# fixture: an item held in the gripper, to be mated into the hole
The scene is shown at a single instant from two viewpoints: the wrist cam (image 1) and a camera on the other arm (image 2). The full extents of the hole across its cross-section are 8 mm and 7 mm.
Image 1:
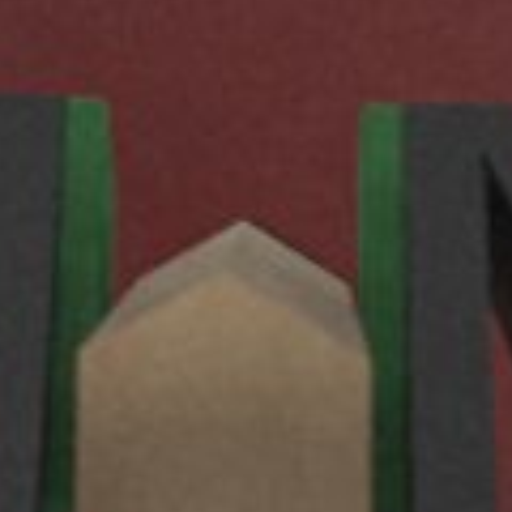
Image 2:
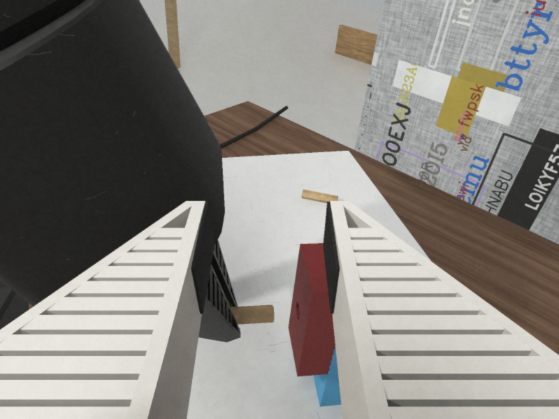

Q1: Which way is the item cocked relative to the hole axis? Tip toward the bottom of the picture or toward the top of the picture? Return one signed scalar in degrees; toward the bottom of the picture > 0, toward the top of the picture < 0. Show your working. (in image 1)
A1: Tip at [242, 343]
20 mm back along its center line: [230, 406]
If it were straight, that would be at [230, 406]
The difference has a component of 0.0 px toward the bottom of the picture
At about 43.27 px/mm, that's 0.0 / 43.27 = 0.0 mm
Its tail end leans asin(0.0 / 20) = 0° that way
=> 0
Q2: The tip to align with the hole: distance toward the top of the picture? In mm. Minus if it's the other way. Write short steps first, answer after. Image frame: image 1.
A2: Tip at [242, 343], hole at [245, 340]
Gap along the axis ≈ 10.4 mm
Pushed straight in, it lands at [247, 319]
Its miss has a component of 20.7 px toward the top of the picture
Scale that way ≈ 30.99 px/mm
Offset = 20.7 / 30.99 = 0.7 mm
=> -0.7
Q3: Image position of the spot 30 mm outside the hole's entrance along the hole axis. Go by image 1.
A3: [228, 434]
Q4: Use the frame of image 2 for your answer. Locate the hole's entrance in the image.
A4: [297, 311]
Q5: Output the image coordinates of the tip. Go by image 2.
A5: [273, 313]
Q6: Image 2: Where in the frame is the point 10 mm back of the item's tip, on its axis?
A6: [249, 314]
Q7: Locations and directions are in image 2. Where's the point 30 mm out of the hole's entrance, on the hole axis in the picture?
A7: [225, 315]
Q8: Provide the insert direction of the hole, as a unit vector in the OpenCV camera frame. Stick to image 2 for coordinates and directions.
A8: [0.99, -0.02, 0.15]
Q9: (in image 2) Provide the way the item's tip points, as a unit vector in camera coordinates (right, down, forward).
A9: [0.99, -0.02, 0.15]
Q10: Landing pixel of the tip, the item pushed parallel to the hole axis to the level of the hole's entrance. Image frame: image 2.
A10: [297, 311]
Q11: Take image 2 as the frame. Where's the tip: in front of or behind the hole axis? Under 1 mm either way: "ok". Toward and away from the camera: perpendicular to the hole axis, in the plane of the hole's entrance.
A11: ok
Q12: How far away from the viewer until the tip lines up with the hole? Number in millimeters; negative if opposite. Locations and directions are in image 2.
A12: -0.5
